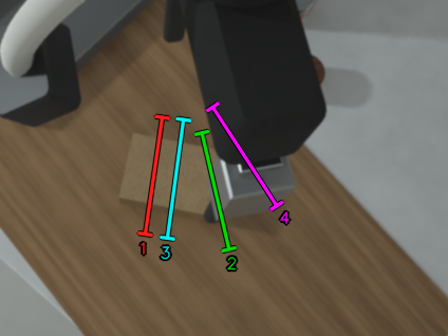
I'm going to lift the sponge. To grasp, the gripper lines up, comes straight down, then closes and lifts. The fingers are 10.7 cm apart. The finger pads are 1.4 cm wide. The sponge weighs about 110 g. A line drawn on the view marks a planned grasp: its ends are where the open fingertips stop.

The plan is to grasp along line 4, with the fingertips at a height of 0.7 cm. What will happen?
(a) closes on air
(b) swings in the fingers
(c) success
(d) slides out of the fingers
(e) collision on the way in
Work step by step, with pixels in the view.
Open fingertips: (212, 107) and (276, 205)
Way in: clear.
Between the pads: nothing. They close 0.4 cm to the side of it.
Answer: a
